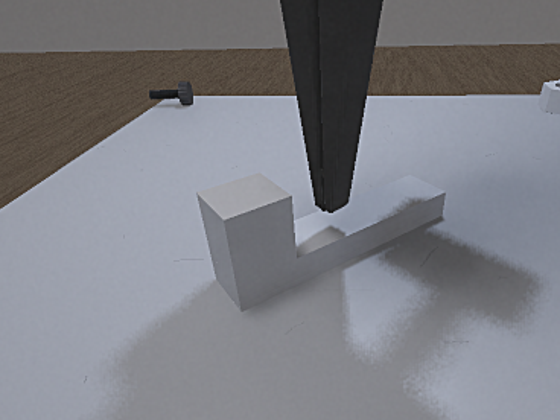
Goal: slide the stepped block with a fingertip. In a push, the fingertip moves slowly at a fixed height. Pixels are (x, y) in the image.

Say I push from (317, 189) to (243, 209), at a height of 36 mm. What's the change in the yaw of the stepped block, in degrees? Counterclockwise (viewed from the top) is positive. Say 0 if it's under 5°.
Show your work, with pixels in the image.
In the image, it goes mostly left.
The center of mass is at (313, 230). Projected to the push's height, it's at (311, 192).
The push's line passes through the center of mass.
Pushing left, through the center of mass, slides it with almost no turn.
Answer: 0
